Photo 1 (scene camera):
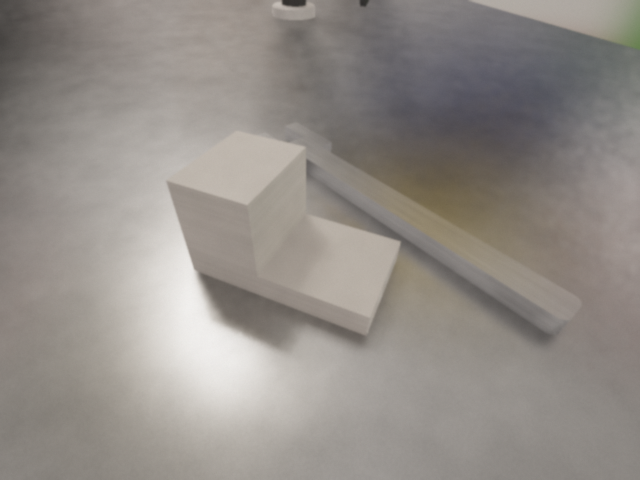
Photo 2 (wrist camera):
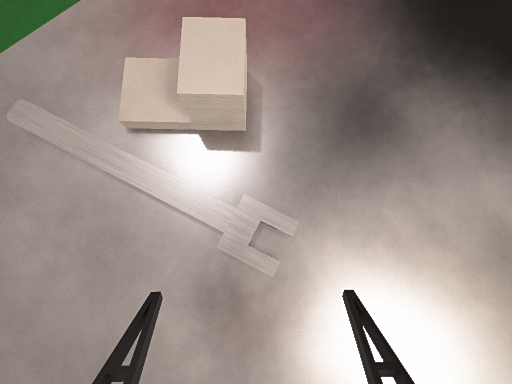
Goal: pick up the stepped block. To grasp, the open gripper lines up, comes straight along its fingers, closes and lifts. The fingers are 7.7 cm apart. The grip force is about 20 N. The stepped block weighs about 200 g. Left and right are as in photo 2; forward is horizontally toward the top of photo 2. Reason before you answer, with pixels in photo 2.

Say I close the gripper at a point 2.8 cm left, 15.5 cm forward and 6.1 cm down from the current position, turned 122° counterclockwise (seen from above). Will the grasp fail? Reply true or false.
Open fingertips: (189, 19) and (242, 99)
Their height above the table: 5.1 cm
Way in: a finger hits the stepped block at (243, 96).
Answer: true
